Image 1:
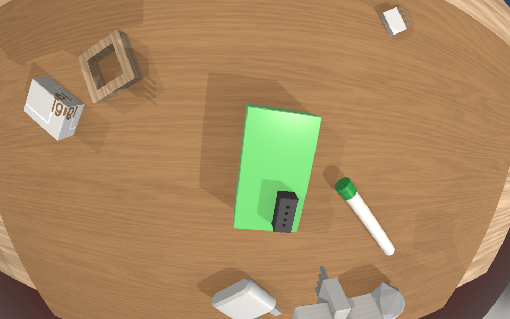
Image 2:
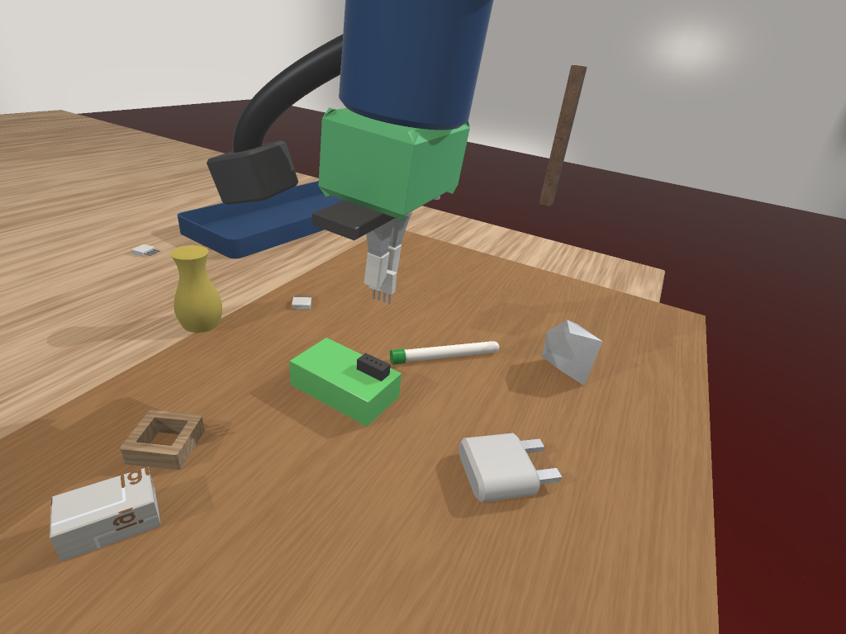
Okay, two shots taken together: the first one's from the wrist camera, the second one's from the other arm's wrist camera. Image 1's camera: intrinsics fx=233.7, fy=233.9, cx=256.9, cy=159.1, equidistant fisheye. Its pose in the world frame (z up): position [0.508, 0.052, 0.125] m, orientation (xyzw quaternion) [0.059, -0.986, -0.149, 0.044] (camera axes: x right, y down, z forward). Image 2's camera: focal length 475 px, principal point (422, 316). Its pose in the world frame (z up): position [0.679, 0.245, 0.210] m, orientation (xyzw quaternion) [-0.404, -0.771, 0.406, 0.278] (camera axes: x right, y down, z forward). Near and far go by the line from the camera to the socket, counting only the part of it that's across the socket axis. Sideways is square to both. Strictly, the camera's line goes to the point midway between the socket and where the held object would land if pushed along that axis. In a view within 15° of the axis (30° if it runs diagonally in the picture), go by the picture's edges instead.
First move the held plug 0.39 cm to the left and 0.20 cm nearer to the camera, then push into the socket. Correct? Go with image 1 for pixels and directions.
No. Roll the held plug 6 deg clockwise, as seen from its tail end. Then make that move, and push it straight in.
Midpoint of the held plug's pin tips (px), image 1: (319, 278)
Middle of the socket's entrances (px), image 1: (285, 216)
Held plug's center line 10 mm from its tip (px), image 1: (327, 299)
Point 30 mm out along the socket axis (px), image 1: (299, 257)
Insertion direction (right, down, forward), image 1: [-0.07, -0.30, 0.95]
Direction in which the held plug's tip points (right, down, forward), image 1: [-0.07, -0.30, 0.95]
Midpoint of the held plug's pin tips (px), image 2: (381, 301)
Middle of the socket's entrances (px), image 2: (373, 361)
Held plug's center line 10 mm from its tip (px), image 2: (382, 286)
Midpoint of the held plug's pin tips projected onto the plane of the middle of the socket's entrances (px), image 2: (377, 358)
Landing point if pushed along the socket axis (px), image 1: (294, 217)
